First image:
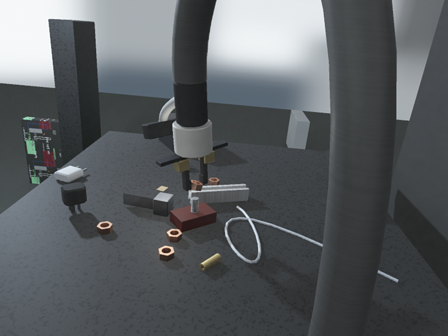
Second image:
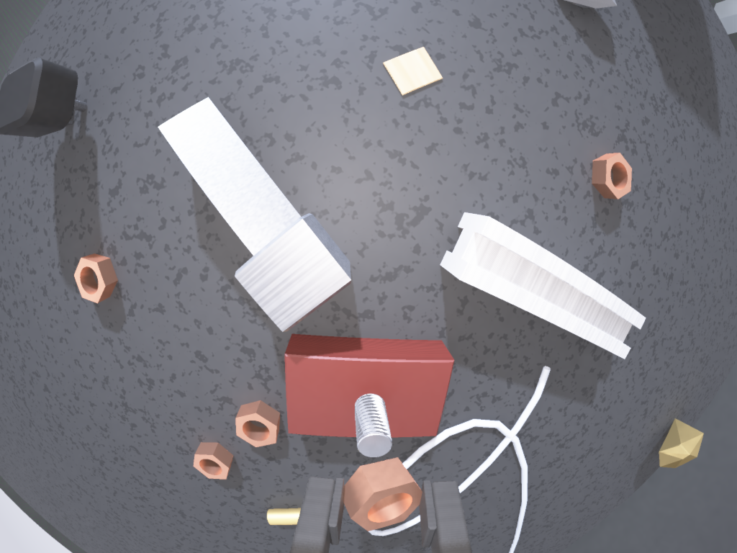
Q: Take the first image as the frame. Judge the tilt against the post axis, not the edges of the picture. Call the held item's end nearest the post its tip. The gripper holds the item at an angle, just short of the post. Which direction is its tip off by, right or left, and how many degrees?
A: Left, 14 degrees
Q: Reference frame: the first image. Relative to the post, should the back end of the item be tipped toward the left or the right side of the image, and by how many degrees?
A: Toward the left side, 14 degrees
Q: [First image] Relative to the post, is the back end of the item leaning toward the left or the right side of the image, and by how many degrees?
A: Toward the right side, 14 degrees
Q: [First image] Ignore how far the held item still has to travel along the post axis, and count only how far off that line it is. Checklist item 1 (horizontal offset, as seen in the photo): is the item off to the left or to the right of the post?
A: Left
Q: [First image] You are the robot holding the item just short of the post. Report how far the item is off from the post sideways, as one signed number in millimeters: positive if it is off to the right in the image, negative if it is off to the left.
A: -1.4 mm
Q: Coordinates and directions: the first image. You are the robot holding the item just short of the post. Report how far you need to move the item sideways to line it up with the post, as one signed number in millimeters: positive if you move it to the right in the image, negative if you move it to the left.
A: +1.4 mm
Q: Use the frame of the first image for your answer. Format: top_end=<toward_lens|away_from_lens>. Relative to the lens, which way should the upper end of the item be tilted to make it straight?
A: top_end=toward_lens
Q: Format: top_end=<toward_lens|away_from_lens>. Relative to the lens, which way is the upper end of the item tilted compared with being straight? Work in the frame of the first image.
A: top_end=away_from_lens
